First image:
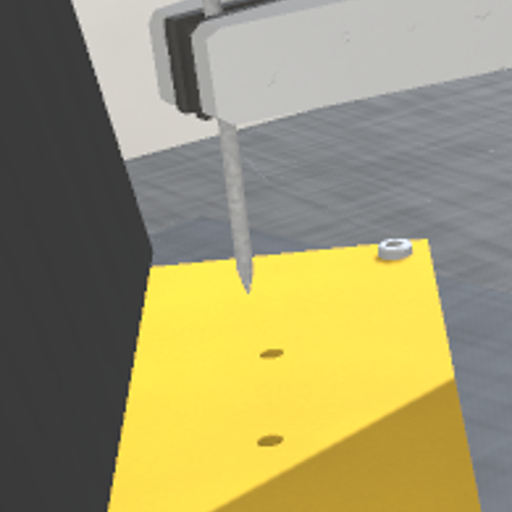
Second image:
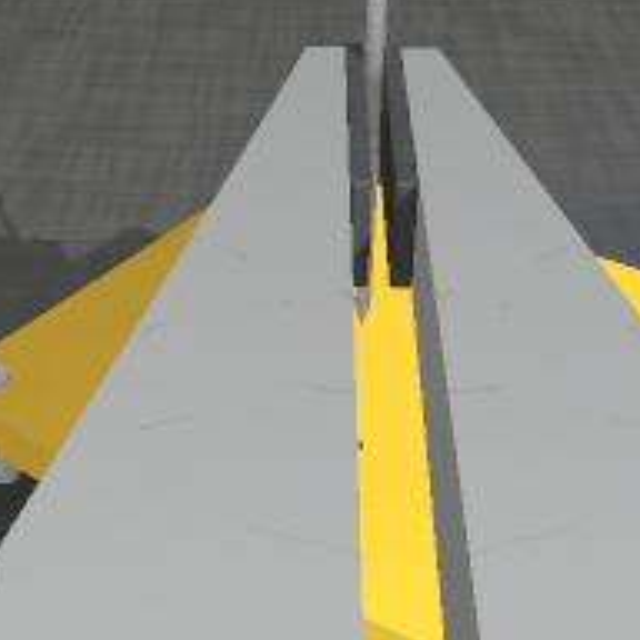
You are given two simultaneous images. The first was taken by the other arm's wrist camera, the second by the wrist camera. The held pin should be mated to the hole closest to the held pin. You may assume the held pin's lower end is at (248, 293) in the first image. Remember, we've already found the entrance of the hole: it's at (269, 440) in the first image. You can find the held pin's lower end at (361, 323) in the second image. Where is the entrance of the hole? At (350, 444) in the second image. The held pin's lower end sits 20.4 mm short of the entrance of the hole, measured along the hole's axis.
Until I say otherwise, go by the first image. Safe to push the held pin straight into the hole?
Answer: Yes. It's lined up and straight, so guide it straight in.

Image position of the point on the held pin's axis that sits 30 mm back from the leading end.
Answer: (219, 64)

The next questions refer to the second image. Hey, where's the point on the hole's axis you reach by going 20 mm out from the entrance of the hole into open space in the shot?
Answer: (356, 326)

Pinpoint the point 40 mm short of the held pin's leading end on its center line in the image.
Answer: (375, 32)

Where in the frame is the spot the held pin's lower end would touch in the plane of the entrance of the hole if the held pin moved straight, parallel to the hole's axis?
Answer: (354, 444)

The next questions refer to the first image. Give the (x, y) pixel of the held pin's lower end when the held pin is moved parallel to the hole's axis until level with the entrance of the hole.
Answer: (266, 439)

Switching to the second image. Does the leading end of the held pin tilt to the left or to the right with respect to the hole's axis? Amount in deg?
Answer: 0 deg
